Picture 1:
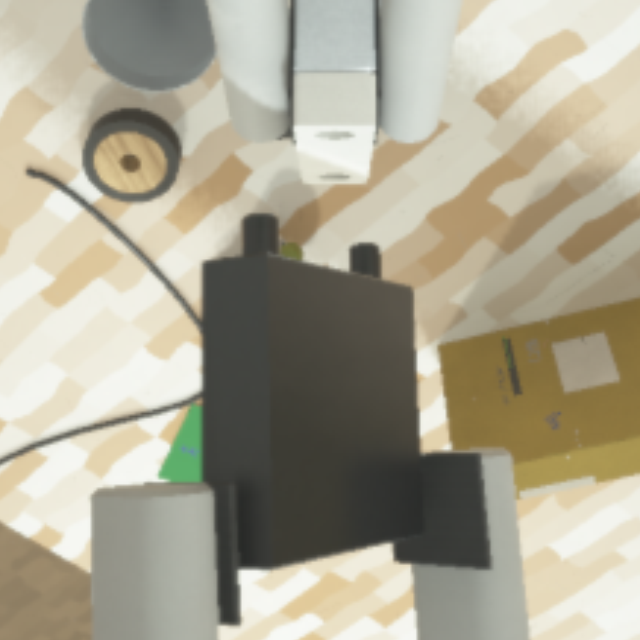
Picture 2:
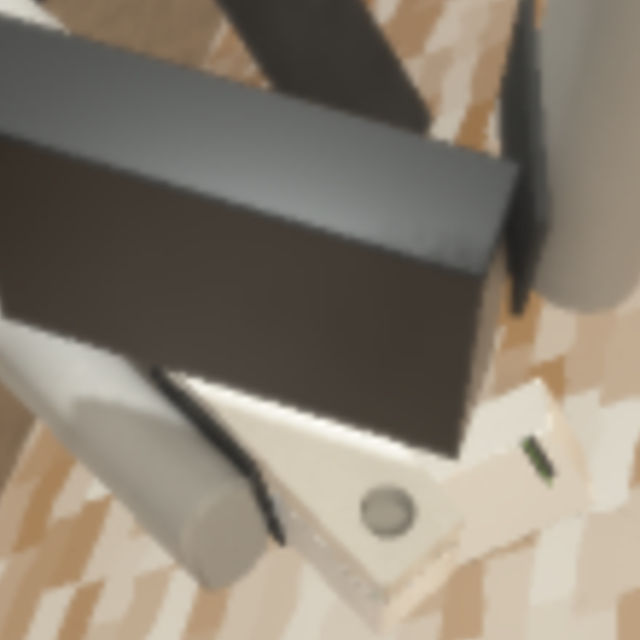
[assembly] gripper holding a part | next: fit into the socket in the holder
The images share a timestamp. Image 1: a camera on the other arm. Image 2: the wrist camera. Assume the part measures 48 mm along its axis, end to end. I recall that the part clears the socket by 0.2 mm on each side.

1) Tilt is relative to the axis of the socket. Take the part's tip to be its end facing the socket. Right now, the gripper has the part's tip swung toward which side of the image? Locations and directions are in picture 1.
Left
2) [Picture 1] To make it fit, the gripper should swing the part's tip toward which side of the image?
Right
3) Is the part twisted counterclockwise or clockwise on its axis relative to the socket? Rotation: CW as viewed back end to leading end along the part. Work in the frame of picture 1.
Counterclockwise
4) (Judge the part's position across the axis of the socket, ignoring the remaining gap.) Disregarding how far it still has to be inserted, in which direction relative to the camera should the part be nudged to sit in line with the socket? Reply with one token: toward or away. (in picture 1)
away
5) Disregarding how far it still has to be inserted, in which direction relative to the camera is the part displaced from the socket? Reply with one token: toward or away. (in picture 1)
toward
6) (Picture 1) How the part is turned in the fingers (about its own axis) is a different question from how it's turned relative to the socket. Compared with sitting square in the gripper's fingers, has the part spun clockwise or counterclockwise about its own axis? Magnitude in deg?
Clockwise, 20 degrees
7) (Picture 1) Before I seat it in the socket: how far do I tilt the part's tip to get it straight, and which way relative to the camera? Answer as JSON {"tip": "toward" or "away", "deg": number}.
{"tip": "toward", "deg": 2}
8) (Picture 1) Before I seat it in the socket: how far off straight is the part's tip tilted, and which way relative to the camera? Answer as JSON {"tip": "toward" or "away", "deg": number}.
{"tip": "away", "deg": 2}
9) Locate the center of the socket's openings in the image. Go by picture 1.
(334, 158)
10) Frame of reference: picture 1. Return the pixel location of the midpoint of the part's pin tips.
(316, 231)
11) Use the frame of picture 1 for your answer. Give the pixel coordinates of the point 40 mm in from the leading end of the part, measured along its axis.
(323, 495)
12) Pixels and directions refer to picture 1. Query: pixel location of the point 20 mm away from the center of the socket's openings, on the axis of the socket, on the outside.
(334, 281)
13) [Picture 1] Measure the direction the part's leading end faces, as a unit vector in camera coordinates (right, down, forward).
[-0.03, -0.97, 0.26]
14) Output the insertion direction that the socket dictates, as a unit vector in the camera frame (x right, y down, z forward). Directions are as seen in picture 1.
[0.00, -0.97, 0.22]
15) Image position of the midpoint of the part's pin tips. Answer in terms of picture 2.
(247, 367)
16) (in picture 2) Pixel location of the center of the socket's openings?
(281, 400)
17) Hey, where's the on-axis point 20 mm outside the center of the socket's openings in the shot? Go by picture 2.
(277, 333)
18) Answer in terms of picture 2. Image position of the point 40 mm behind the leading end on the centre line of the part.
(230, 182)
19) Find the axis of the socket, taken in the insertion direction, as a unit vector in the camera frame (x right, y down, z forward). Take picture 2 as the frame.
[0.04, 0.35, 0.94]
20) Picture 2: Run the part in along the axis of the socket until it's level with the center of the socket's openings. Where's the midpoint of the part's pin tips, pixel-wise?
(251, 407)
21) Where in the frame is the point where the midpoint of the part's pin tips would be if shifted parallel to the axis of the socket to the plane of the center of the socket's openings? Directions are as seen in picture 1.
(316, 156)
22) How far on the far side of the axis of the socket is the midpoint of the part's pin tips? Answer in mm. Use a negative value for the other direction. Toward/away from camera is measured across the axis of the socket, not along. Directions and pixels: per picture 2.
0
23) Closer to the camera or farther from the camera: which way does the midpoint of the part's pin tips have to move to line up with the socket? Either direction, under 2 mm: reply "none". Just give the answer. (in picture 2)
none
